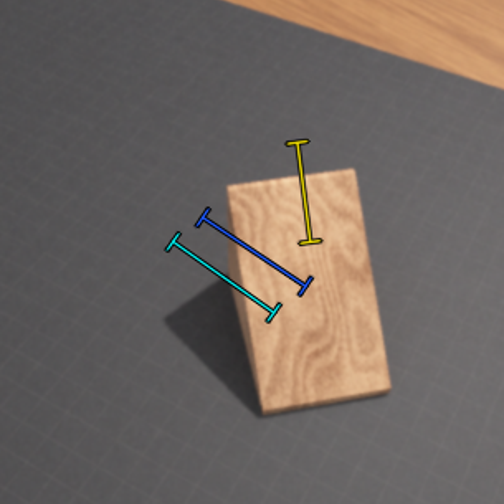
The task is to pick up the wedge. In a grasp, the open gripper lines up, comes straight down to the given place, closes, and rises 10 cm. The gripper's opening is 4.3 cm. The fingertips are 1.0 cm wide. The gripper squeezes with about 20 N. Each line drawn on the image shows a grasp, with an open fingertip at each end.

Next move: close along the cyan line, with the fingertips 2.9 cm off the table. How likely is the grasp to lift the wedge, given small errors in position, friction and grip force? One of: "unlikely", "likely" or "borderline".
unlikely
